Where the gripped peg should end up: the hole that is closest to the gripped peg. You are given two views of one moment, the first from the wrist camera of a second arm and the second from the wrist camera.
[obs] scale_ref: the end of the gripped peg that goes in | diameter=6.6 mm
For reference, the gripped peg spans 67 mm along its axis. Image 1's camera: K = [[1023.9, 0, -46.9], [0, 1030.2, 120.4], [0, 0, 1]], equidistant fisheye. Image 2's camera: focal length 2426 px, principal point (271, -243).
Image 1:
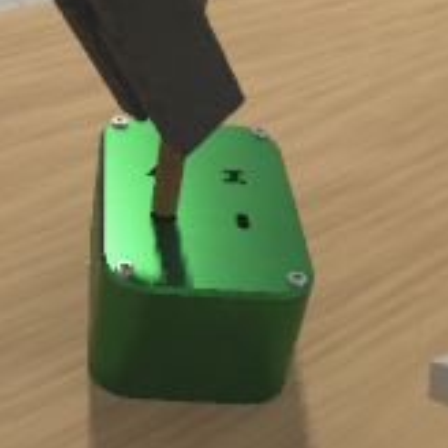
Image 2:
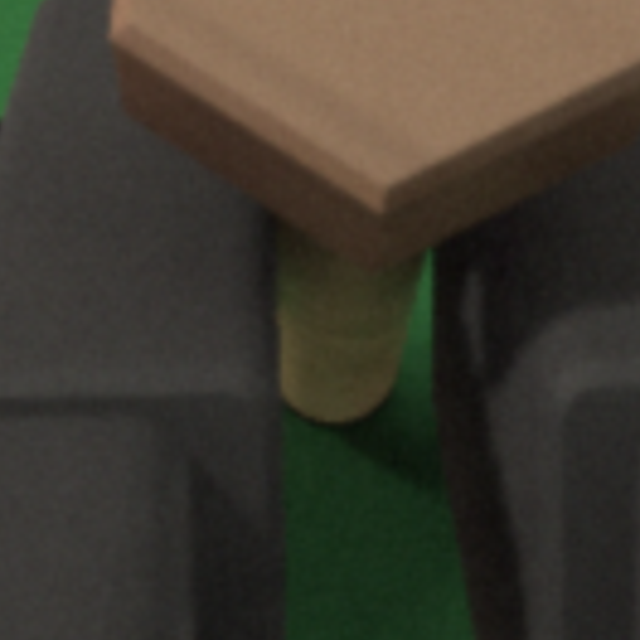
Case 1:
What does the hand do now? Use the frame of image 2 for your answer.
It's lined up and straight, so slide it straight in.
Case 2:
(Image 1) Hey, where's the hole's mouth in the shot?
(163, 216)
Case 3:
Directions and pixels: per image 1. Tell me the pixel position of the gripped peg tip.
(164, 207)
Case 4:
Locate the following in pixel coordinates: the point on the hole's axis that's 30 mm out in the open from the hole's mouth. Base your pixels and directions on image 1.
(179, 107)
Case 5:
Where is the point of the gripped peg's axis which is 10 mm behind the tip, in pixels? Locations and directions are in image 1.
(169, 172)
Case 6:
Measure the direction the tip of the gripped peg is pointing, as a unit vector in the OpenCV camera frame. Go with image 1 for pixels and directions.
[-0.01, 0.87, 0.50]
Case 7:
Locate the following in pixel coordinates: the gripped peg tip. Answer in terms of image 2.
(334, 356)
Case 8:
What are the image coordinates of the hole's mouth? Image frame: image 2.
(334, 363)
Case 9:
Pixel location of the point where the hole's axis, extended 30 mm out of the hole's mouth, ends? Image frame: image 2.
(353, 231)
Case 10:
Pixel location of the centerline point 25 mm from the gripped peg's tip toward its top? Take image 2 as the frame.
(348, 247)
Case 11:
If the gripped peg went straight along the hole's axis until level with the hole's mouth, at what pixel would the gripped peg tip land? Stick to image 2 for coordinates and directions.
(332, 364)
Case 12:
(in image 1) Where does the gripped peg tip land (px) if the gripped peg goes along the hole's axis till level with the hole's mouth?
(163, 216)
